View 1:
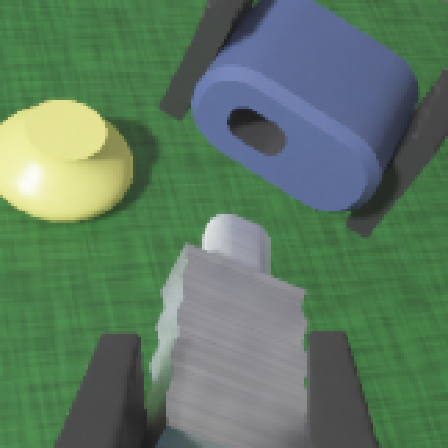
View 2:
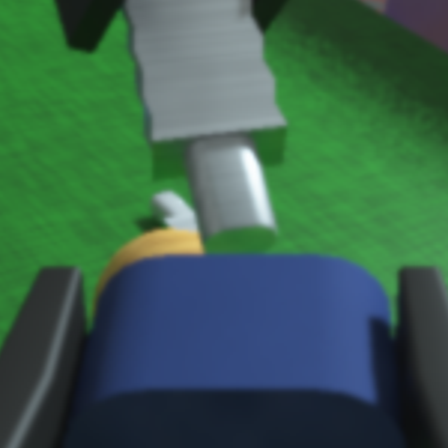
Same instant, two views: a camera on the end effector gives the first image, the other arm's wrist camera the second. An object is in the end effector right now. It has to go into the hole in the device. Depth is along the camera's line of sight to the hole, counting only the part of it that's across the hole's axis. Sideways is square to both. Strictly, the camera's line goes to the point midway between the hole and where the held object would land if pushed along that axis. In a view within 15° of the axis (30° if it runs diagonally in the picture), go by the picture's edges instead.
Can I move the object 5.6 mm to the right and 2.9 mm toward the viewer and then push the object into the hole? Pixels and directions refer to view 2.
No. Tilt the object's rear end 14° to the right and 22° away from the viewer, pivoting on its tip. Roll it 2° clockwise, as seen from its rear end. Then make that move, and push it straight in.
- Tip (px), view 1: x=236, y=237
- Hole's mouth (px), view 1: x=256, y=131
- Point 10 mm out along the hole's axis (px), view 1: x=231, y=171
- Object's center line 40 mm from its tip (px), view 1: x=226, y=414
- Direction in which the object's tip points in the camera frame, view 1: [0.00, -0.49, 0.87]
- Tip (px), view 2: x=240, y=242
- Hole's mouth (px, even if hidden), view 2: x=285, y=314
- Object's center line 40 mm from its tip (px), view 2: x=186, y=14
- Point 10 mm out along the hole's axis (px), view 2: x=285, y=262
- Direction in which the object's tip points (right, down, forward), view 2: [0.22, 0.77, -0.60]
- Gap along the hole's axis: 17.9 mm
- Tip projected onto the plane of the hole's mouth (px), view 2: x=233, y=333
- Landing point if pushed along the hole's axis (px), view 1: x=281, y=161
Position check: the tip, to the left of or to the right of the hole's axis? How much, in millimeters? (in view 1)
Right, 5.7 mm
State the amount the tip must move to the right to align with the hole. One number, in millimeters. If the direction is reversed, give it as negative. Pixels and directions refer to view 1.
-5.7
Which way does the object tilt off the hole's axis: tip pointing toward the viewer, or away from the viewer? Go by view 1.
Away
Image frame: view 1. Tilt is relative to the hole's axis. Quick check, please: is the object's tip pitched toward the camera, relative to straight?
No
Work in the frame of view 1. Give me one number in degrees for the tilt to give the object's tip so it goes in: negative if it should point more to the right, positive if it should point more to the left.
-13°
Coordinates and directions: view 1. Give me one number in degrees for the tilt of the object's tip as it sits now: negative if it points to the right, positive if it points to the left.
+13°
